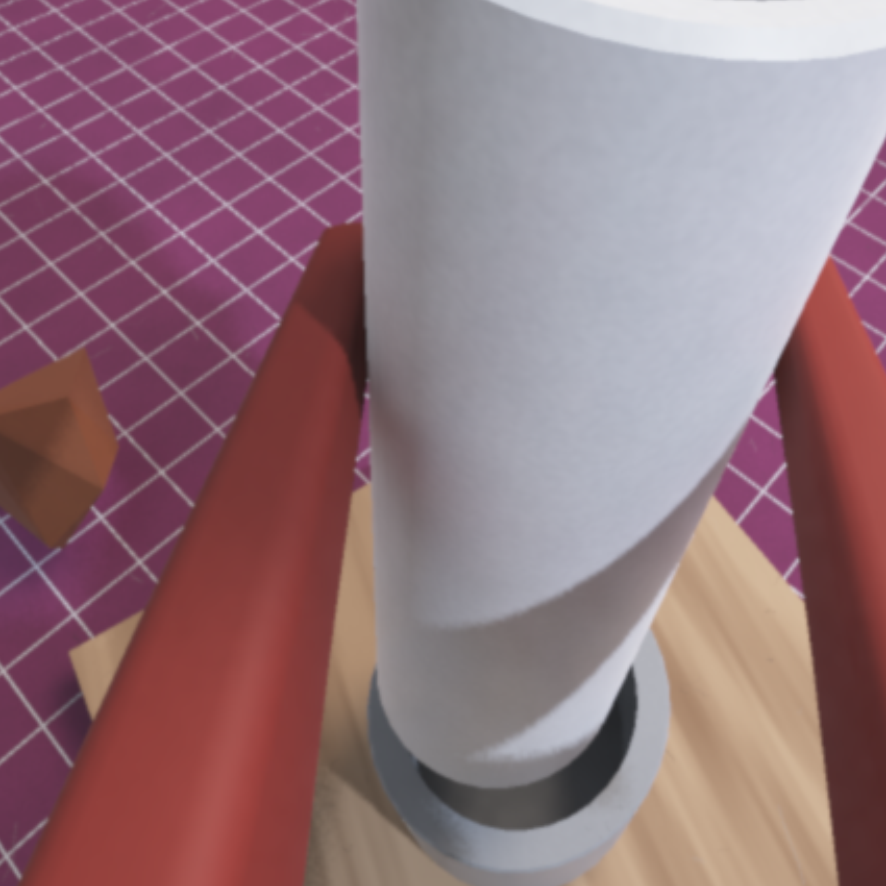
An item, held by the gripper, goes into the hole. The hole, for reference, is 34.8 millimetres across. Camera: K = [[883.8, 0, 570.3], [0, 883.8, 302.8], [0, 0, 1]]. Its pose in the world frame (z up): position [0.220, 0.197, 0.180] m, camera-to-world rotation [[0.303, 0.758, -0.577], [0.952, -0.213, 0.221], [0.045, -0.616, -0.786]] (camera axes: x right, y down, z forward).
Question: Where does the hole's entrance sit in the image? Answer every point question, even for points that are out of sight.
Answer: (520, 694)
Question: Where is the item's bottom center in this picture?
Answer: (498, 657)
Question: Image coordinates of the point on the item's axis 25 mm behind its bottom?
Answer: (515, 575)
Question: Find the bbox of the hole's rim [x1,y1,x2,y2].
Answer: [401, 579, 637, 830]
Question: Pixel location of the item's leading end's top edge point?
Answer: (503, 548)
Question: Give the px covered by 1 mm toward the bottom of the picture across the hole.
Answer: 7.2
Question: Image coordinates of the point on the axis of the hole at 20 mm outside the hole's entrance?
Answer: (519, 652)
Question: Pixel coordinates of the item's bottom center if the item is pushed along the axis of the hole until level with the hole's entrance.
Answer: (499, 670)
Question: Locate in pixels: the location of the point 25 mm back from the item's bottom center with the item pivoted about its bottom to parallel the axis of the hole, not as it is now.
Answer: (494, 595)
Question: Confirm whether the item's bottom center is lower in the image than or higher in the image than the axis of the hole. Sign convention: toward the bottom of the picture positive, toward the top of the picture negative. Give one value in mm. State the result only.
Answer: -3
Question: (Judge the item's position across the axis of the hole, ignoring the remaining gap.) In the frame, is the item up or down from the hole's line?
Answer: It's up from the line in the frame.
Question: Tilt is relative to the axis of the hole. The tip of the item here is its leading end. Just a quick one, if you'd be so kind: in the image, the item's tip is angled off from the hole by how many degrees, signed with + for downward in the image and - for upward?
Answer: +6°
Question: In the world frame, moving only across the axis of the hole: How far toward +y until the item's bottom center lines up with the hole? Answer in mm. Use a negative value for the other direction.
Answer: 2
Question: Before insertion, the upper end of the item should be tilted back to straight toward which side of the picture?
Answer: Left
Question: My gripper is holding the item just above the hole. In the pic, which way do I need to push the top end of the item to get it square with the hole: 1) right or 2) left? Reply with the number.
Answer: 2
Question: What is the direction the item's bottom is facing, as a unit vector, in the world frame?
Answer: [0.07, -0.13, -0.99]
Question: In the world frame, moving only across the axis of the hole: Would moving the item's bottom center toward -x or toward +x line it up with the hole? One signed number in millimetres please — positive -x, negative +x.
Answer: -4
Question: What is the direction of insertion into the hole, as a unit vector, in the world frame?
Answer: [0.00, 0.00, -1.00]
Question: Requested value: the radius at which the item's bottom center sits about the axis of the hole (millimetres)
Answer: 5
